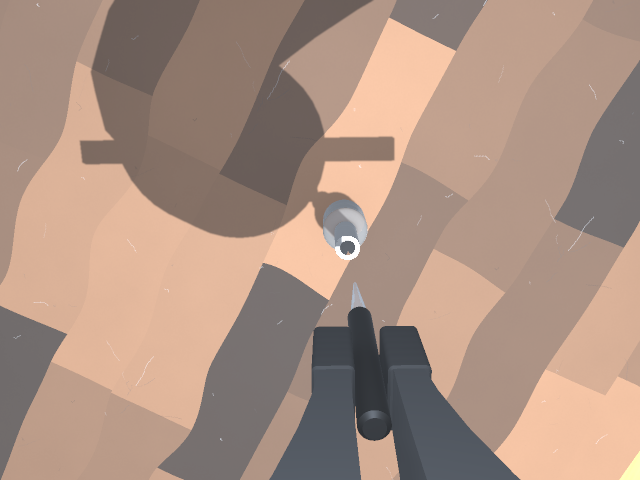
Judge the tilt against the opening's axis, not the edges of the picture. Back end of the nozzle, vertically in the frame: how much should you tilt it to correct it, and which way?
2°, up

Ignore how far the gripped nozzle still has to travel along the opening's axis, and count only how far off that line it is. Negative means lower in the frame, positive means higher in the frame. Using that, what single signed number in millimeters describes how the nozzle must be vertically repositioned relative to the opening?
+4.2 mm

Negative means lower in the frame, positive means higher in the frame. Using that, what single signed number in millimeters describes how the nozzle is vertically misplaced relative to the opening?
-4.2 mm

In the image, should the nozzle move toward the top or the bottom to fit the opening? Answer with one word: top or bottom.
top

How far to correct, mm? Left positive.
1.4 mm
